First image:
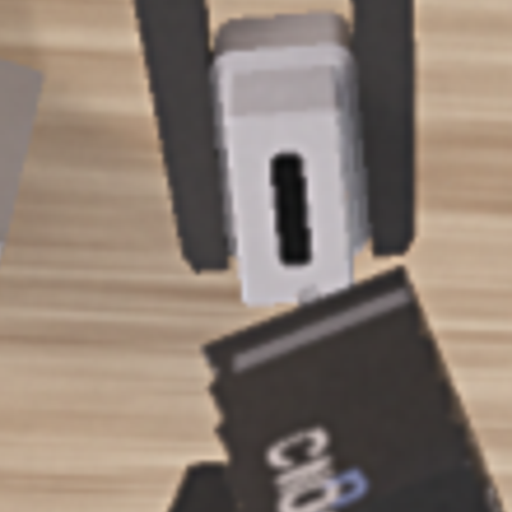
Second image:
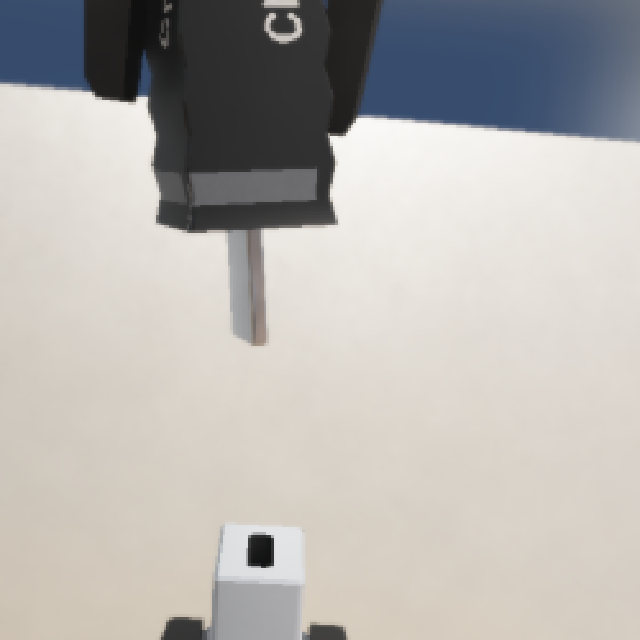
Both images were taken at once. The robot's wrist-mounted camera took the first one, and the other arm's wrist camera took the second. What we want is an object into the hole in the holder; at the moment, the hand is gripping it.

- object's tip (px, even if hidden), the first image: (326, 335)
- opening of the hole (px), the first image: (291, 210)
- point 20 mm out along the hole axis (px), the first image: (291, 308)
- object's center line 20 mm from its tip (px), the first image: (366, 472)
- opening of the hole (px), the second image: (260, 550)
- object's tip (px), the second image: (249, 339)
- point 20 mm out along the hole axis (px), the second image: (271, 359)
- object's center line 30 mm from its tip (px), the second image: (232, 15)
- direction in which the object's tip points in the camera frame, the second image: [0.03, 0.96, 0.28]
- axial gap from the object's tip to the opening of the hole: 21.5 mm
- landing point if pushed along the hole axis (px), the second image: (239, 543)
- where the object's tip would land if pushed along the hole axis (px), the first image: (322, 227)

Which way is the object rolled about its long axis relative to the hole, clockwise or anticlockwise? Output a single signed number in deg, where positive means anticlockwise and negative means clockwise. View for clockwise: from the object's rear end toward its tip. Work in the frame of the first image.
+16.6

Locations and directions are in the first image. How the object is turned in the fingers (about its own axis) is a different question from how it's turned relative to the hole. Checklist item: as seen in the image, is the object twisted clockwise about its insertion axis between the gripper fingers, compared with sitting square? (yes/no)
No

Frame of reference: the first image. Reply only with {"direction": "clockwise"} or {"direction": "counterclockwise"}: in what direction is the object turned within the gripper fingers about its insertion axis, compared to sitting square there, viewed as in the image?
{"direction": "counterclockwise"}

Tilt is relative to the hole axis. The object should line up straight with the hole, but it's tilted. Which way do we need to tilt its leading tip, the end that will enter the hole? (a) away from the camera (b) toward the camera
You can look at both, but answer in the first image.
a

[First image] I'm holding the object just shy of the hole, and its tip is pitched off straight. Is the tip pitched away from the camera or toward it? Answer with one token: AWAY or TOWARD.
TOWARD

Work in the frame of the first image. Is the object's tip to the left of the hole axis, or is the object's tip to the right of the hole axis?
right

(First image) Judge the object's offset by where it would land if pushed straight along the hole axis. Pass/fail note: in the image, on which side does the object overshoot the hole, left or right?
Right

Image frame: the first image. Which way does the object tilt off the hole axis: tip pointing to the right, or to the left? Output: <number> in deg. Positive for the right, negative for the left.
-6.2

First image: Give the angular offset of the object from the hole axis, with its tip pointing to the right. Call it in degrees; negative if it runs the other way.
-6.2

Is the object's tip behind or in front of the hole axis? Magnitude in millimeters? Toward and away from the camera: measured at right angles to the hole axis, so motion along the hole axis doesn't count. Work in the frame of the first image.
behind, 1.5 mm
